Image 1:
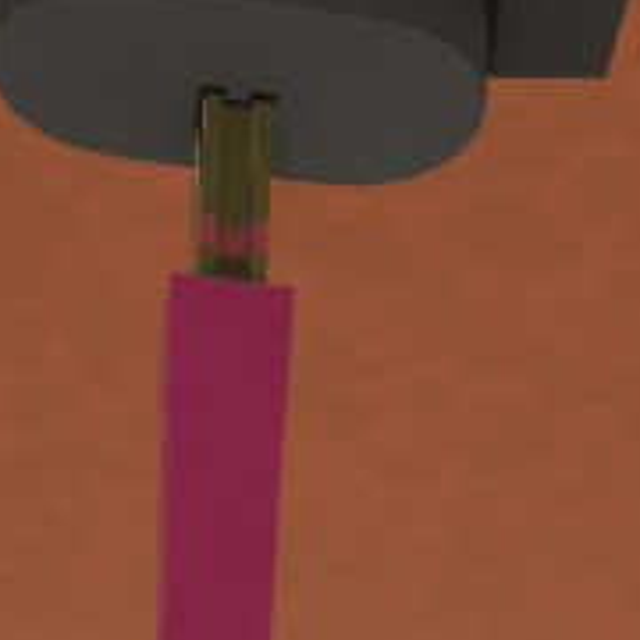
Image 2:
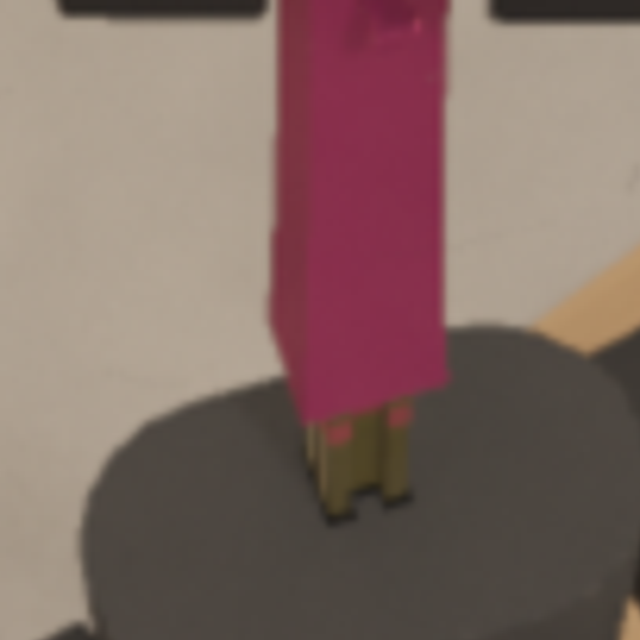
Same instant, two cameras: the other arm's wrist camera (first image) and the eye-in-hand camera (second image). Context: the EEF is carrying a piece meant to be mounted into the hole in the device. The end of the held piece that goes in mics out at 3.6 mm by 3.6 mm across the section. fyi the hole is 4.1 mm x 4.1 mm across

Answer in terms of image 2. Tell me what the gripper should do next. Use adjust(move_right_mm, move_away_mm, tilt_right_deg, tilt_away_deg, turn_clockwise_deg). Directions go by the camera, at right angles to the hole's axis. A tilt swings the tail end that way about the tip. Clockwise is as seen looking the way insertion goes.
adjust(0.1, -0.1, 0, 0, 0)
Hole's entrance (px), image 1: (234, 112)
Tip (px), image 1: (234, 116)
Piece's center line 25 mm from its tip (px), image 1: (216, 552)
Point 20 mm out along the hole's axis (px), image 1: (220, 456)
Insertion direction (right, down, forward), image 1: [0.02, -0.96, 0.27]
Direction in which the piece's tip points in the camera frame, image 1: [0.02, -0.96, 0.27]
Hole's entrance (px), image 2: (356, 474)
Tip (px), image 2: (355, 470)
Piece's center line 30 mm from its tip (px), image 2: (360, 109)
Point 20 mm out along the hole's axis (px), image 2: (360, 251)
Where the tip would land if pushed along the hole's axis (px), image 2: (355, 472)
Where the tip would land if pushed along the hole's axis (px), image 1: (234, 114)
